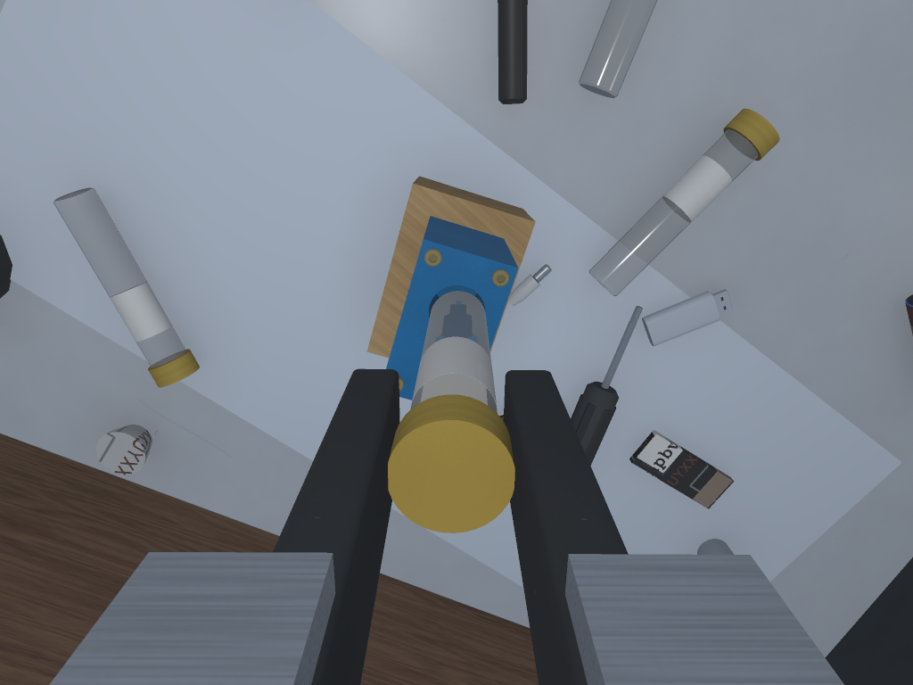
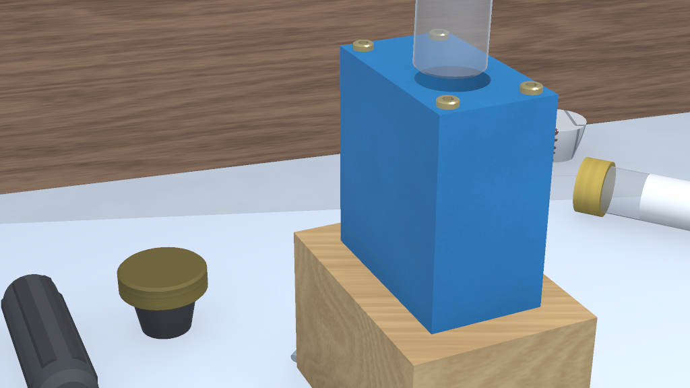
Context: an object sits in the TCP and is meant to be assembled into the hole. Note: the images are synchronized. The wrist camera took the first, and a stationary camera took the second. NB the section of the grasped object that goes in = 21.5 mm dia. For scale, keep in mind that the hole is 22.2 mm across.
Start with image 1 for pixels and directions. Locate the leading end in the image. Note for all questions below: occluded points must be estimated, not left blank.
(458, 317)
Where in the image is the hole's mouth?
(457, 312)
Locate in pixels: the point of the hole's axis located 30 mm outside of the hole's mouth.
(457, 337)
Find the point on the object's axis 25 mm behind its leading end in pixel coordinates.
(457, 337)
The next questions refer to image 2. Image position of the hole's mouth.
(452, 78)
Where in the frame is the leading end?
(449, 67)
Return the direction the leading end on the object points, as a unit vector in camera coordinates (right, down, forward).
[-0.02, 0.90, 0.43]
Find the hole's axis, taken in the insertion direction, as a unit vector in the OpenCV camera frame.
[0.00, 0.90, 0.43]
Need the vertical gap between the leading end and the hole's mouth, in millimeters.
3.3
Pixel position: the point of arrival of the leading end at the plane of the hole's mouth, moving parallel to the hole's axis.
(449, 78)
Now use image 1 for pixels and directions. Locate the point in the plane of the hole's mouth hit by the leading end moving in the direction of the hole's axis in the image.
(458, 315)
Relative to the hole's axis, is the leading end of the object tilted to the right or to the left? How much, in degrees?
1° right
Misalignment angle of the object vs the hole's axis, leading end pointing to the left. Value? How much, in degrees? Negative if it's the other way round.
-1
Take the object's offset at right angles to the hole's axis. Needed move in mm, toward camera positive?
0.9 mm
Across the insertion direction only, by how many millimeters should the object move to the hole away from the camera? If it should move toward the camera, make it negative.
-0.9 mm
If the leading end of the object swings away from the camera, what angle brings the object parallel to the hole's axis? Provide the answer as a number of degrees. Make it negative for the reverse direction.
-1
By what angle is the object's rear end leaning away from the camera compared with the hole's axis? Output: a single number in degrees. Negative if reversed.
-1
